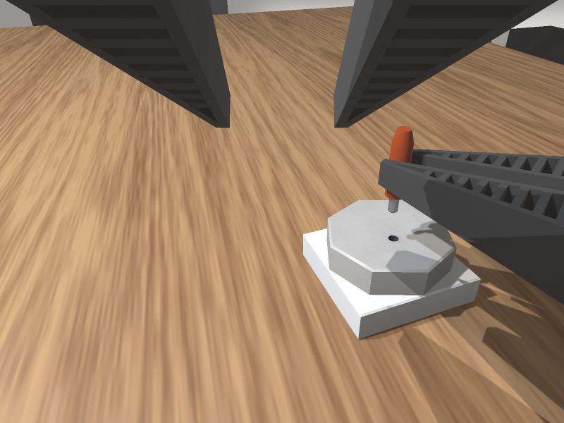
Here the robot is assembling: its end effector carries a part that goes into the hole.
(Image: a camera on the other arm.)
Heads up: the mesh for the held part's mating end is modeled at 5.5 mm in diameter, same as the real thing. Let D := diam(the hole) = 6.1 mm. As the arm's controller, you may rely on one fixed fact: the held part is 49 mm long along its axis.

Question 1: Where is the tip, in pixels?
(392, 211)

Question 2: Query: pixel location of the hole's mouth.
(393, 238)

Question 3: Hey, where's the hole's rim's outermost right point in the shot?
(398, 239)

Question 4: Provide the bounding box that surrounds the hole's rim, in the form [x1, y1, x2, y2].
[388, 235, 398, 241]

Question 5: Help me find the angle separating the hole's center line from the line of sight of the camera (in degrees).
54

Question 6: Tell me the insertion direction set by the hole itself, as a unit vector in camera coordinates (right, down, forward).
[0.02, 0.83, 0.55]

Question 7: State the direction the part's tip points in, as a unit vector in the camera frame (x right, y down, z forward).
[0.02, 0.83, 0.55]

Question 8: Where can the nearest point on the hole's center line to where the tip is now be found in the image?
(397, 210)

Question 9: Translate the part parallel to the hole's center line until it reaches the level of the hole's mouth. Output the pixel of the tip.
(388, 239)

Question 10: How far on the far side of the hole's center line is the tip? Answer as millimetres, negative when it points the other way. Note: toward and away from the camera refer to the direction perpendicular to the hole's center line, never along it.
-1

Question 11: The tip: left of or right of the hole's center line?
left
